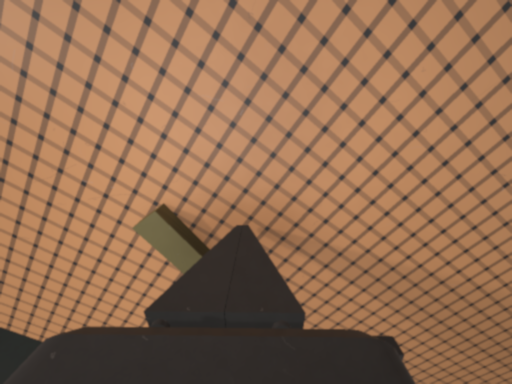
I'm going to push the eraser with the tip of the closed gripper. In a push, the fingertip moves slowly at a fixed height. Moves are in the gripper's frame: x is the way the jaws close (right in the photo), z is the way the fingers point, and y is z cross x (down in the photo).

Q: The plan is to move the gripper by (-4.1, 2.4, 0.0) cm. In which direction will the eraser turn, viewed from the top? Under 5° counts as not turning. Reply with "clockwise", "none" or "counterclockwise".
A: clockwise

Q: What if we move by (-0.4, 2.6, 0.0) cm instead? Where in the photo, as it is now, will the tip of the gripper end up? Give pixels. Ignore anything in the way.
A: (239, 256)
